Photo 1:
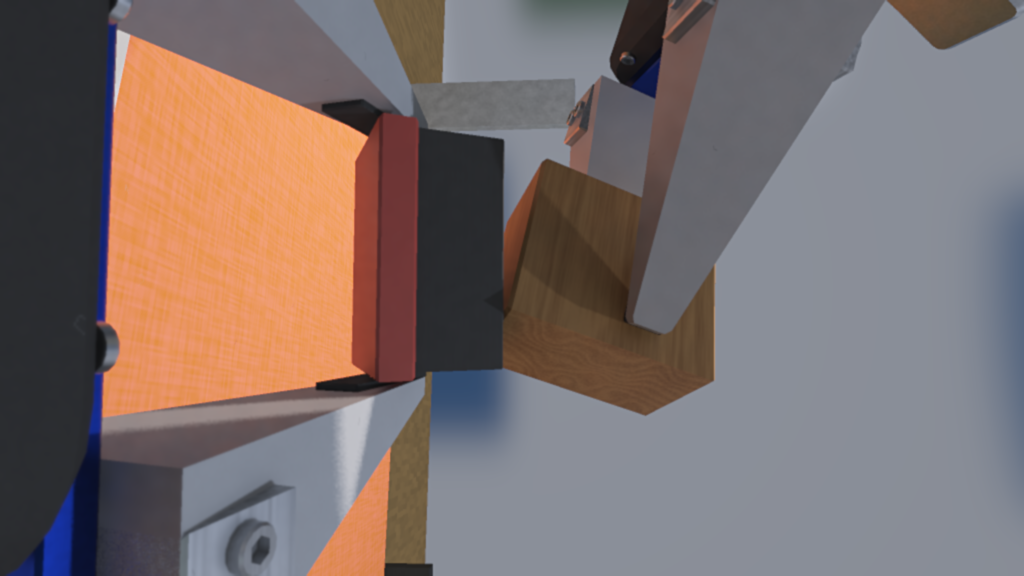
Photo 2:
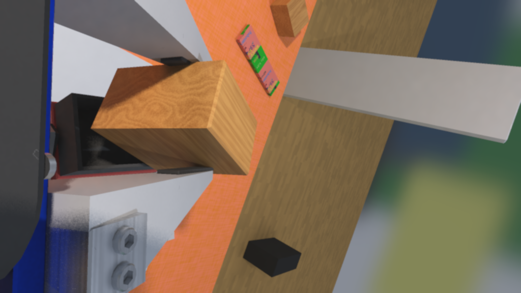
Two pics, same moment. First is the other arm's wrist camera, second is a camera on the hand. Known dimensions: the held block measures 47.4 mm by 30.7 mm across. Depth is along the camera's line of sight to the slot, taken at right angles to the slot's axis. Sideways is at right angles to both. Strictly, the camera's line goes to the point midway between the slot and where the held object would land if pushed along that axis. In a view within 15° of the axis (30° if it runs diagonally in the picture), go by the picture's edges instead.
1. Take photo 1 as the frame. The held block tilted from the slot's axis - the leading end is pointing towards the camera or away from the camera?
away
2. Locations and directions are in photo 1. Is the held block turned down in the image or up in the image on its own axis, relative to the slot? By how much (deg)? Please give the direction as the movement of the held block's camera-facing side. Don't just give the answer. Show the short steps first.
Across its leading end, its midline runs from (488, 331) to (523, 194)
Matched to the slot, that would run from (479, 338) to (533, 178)
So it's rolled about 24° up in the image
Answer: up, 24°
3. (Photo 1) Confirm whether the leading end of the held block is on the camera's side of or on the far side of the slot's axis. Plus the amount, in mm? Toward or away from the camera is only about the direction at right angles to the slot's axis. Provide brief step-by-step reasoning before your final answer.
Photo 1: leading end at (507, 257), slot at (477, 259)
Photo 2: leading end at (137, 124), slot at (131, 133)
Let g be the gap along the axis, d the offset away from photo 1's camera, and s the offset downward in photo 1
s ≈ -1.1 mm
In photo 1 it looks 7.7 mm out along the axis: 0.94 g - 0.33 d = 7.7
In photo 2 it looks -2.6 mm across the axis (down is positive): -0.96 d + 0.26 s = -2.6
Solving: g = 9.0 mm, d = 2.4 mm
Answer: far side, 2.4 mm
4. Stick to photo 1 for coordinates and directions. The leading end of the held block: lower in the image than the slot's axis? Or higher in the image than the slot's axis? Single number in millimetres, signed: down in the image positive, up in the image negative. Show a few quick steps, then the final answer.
Leading end at (507, 257), slot at (477, 259)
Gap along the axis ≈ 9.0 mm
Pushed straight in, it lands at (475, 255)
Its miss has a component of 4.2 px up in the image
Scale that way ≈ 3.9 px/mm
Offset = 4.2 / 3.9 = 1.1 mm
Answer: -1.1
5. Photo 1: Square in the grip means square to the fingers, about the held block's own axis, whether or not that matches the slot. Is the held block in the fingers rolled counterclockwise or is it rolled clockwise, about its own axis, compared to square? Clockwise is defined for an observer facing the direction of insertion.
clockwise
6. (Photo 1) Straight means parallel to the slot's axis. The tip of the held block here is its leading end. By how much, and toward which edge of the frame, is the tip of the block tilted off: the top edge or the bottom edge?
18° toward the top edge
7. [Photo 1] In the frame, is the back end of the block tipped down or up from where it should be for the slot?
down
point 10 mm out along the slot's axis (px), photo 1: (514, 261)
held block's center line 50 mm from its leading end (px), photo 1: (672, 318)
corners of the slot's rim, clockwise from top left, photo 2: (76, 96), (167, 108), (173, 161), (82, 166)
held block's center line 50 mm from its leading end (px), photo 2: (231, 124)
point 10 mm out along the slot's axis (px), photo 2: (142, 129)
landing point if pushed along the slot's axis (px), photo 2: (128, 128)
